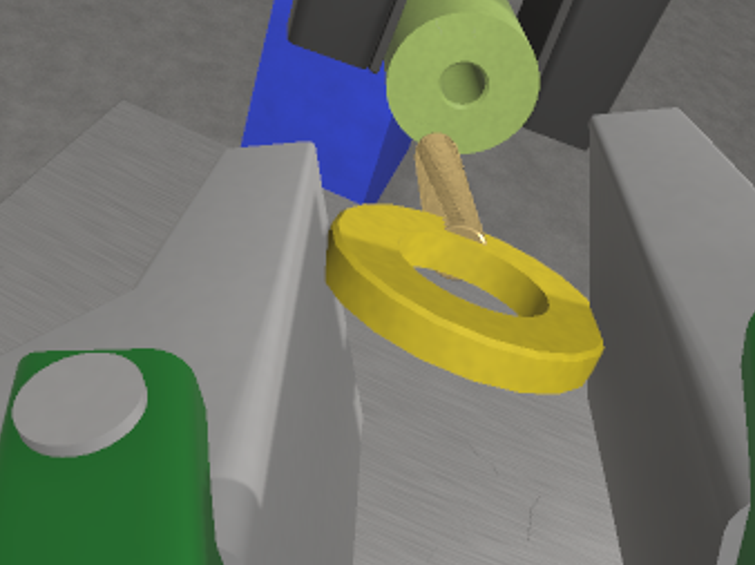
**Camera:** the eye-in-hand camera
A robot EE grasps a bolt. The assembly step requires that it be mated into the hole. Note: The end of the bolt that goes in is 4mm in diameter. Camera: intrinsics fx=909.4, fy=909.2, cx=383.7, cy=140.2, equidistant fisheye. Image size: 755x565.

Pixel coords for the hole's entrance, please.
(463, 85)
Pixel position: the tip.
(436, 152)
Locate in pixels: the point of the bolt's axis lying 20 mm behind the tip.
(452, 228)
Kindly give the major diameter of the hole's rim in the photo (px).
45
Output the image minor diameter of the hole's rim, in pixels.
41
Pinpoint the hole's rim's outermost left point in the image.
(441, 90)
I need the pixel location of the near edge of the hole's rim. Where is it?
(459, 65)
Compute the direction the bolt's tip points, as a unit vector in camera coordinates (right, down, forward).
[0.00, -0.25, 0.97]
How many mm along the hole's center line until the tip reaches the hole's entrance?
18.4 mm
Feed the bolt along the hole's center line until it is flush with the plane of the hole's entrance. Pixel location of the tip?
(422, 74)
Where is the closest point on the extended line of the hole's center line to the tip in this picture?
(485, 165)
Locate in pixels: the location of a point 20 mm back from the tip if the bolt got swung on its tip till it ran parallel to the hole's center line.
(458, 282)
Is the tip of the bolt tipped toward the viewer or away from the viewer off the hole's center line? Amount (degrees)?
12° away
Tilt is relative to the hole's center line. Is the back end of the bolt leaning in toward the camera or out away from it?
toward
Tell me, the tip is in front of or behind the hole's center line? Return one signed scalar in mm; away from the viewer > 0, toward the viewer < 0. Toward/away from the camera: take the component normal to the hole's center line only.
-2.4
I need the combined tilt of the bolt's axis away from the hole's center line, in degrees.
13
